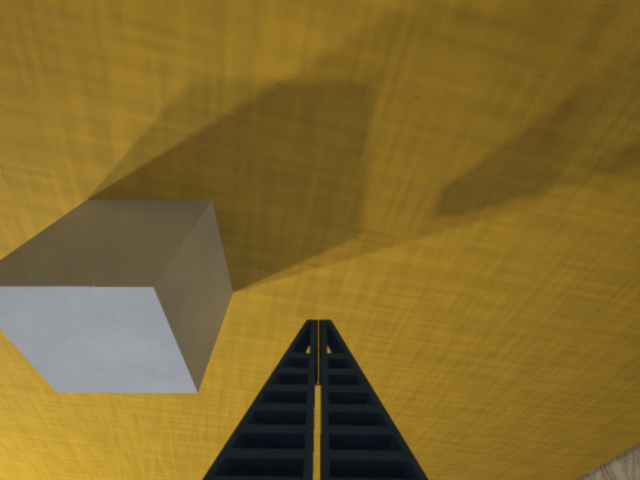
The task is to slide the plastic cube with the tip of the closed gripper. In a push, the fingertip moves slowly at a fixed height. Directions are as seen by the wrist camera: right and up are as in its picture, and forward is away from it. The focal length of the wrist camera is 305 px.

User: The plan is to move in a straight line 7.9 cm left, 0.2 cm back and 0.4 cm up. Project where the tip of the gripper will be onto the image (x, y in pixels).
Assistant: [128, 321]

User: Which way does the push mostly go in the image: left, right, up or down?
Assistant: left

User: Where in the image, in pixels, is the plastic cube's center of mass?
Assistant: [138, 290]

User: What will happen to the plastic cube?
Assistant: It slides along with almost no turn.

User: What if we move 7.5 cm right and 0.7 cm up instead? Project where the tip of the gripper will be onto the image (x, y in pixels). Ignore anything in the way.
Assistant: [498, 314]
